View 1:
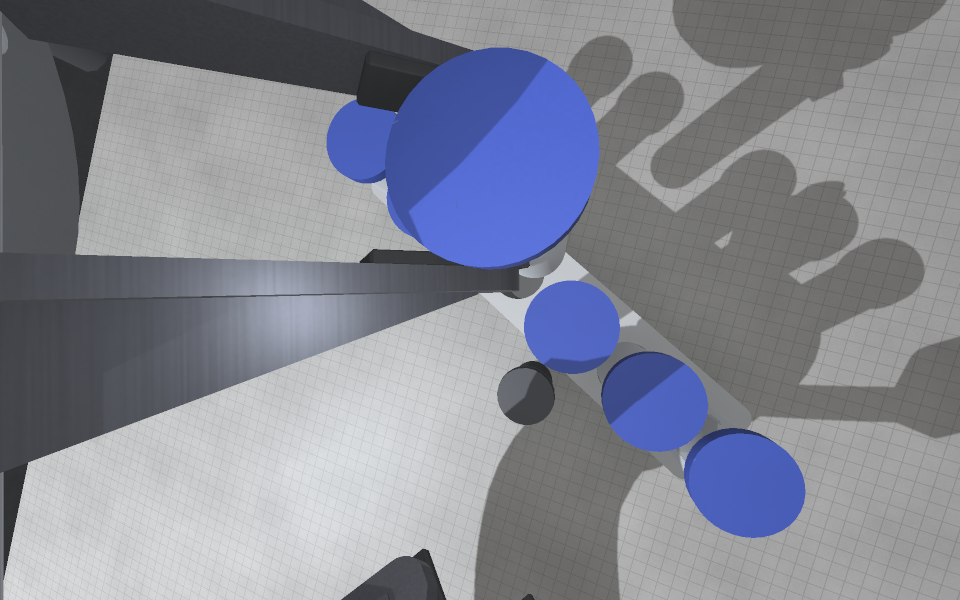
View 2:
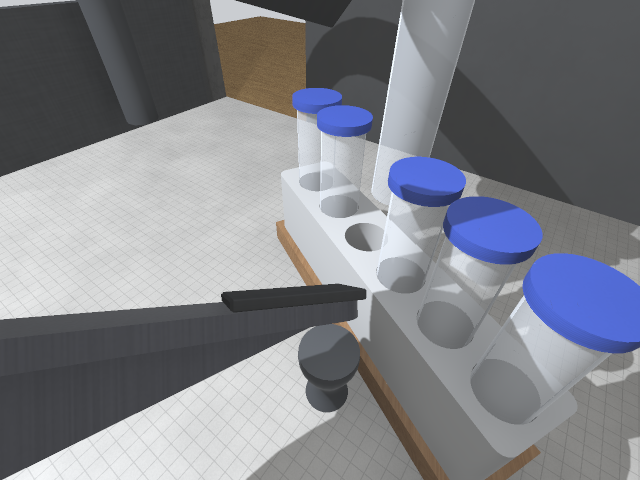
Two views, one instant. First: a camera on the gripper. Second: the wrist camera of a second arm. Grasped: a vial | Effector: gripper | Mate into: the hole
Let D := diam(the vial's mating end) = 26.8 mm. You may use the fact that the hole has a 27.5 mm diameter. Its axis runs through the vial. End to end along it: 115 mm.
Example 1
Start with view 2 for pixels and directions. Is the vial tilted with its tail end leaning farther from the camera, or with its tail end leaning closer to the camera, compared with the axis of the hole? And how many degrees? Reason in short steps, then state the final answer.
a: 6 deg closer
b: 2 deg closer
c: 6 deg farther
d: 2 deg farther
If it were straight, the vial would be seen about 57° from end-on
It's seen about 55° from end-on
Its tail end leans 57 - 55 = 2° closer to the camera, so its leading end points farther from the camera
So: b
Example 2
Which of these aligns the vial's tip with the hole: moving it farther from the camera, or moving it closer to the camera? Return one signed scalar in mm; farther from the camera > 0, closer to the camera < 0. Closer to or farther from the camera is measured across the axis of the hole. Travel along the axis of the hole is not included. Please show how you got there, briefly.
Leading end at (394, 194), hole at (366, 236)
Gap along the axis ≈ 29.6 mm
Pushed straight in, it lands at (386, 232)
Its miss has a component of 7.0 px farther from the camera
Scale that way ≈ 1.01 px/mm
Offset = 7.0 / 1.01 = 6.9 mm
So: -6.9
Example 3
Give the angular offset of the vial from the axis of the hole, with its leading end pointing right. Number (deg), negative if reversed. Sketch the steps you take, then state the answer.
Leading end at (394, 194)
50 mm back along its center line: (413, 108)
If it were straight, that would be at (411, 106)
The difference has a component of 2.3 px right
At about 2.14 px/mm, that's 2.3 / 2.14 = 1.1 mm
Its tail end leans asin(1.1 / 50) = 1° that way, so its leading end points left
So: -1
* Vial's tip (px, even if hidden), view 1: (534, 247)
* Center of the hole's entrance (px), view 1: (518, 272)
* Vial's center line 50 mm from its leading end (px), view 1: (524, 229)
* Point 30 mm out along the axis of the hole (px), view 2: (372, 197)
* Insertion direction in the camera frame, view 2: [-0.02, 0.74, 0.67]
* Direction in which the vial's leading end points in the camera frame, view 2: [-0.03, 0.71, 0.70]
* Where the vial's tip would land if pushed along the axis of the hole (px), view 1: (539, 255)
